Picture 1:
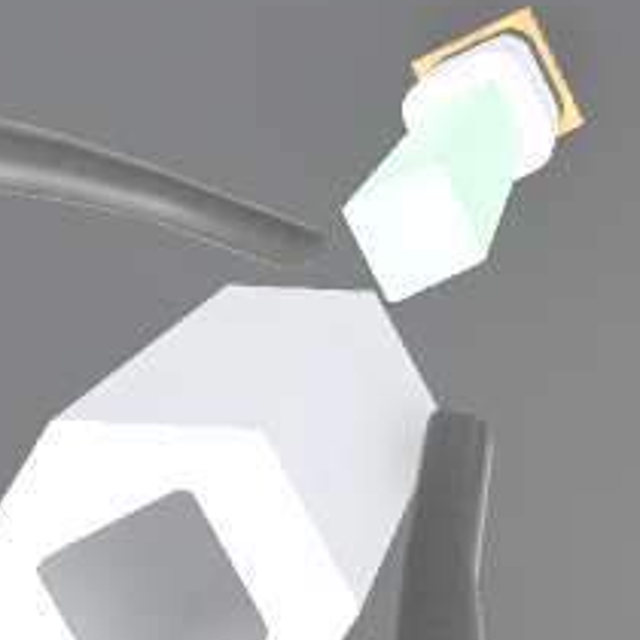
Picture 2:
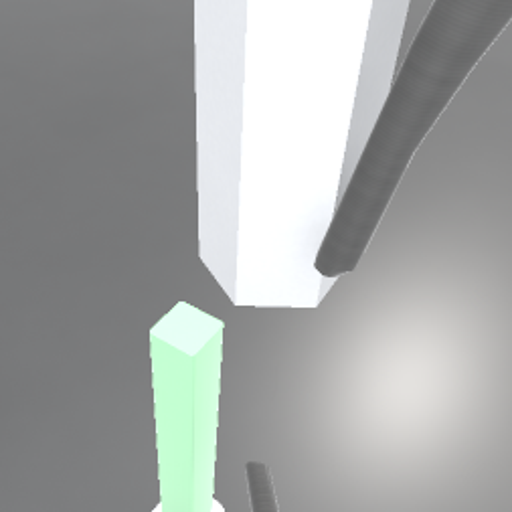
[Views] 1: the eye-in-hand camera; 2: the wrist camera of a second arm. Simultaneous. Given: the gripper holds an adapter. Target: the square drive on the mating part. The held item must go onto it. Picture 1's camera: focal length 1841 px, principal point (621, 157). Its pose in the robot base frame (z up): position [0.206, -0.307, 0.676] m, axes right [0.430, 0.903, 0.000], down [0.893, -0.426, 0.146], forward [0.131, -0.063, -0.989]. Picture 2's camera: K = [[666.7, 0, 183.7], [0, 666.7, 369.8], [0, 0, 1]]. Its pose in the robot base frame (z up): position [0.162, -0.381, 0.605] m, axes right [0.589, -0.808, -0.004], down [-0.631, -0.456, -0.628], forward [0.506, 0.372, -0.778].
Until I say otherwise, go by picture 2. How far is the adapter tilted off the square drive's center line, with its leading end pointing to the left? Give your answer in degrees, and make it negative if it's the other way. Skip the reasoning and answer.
-1
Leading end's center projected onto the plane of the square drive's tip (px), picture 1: (331, 359)
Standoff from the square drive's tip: 16 mm
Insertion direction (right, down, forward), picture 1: [0.00, -0.15, 0.99]
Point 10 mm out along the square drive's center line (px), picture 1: (400, 255)
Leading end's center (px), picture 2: (274, 259)

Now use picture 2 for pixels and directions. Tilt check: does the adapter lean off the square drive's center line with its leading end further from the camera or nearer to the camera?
Further

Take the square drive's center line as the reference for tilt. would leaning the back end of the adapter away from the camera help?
yes
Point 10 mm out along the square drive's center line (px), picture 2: (186, 285)
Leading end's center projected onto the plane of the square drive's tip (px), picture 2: (264, 332)
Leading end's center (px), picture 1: (298, 412)
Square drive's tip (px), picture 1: (414, 232)
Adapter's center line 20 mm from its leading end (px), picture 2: (286, 144)
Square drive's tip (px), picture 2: (186, 327)

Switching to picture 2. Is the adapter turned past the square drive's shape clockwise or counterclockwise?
counterclockwise

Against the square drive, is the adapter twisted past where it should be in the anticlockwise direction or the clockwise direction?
anticlockwise
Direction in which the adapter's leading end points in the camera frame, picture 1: [0.01, -0.11, 0.99]

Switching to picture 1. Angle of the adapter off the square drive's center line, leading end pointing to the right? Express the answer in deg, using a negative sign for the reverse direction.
1
